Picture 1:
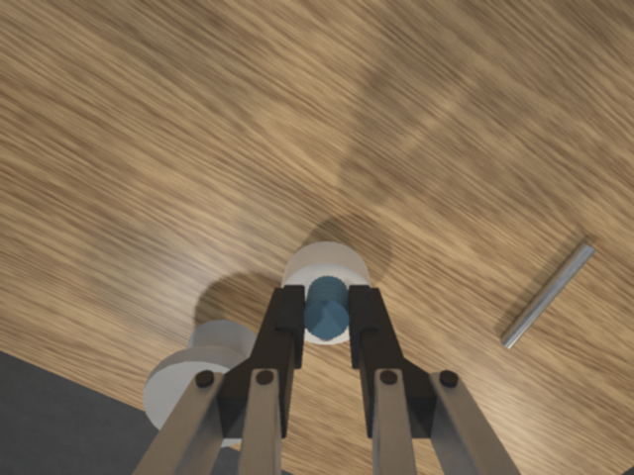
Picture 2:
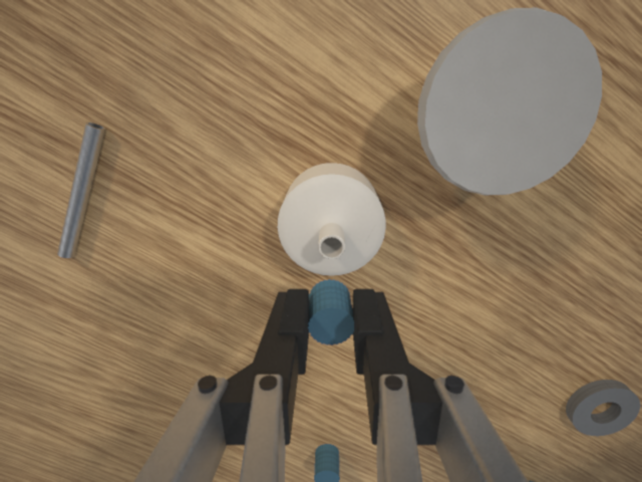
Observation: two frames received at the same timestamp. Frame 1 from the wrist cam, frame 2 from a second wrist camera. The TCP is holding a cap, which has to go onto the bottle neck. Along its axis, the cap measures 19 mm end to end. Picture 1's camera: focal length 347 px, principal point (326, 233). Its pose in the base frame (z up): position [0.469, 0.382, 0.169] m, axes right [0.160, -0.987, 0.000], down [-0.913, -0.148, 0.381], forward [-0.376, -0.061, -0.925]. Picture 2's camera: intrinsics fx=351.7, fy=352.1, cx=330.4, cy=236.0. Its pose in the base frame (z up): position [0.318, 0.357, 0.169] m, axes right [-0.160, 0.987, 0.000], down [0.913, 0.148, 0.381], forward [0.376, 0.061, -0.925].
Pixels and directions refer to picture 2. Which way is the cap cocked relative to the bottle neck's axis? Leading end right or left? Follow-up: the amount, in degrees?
left, 2°

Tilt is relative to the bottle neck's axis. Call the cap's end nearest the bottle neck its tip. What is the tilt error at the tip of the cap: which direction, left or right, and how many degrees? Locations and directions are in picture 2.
Left, 2°

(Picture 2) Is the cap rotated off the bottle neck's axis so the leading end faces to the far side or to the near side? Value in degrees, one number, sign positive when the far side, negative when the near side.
-2

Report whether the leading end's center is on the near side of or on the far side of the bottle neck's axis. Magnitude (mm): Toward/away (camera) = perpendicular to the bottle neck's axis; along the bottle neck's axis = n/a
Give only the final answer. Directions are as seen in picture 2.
far side, 21 mm

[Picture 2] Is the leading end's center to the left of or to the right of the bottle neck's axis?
left

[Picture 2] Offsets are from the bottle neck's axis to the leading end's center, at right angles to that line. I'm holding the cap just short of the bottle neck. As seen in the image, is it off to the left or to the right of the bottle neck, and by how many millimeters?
To the left, 1 mm
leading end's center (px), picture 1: (328, 293)
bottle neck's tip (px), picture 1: (326, 333)
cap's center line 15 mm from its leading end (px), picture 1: (326, 314)
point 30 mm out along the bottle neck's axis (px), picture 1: (325, 388)
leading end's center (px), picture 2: (329, 297)
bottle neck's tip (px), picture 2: (331, 247)
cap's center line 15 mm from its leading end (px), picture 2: (331, 320)
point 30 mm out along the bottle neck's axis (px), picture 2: (331, 287)
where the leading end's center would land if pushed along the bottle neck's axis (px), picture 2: (329, 295)
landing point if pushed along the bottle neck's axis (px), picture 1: (328, 291)

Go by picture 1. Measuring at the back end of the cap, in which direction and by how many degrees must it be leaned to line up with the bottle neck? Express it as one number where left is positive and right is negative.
-2°

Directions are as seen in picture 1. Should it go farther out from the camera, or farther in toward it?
Farther out from the camera, 21 mm.

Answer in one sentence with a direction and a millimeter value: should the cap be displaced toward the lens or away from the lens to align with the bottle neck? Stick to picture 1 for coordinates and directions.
It should be displaced 21 mm away from the lens.
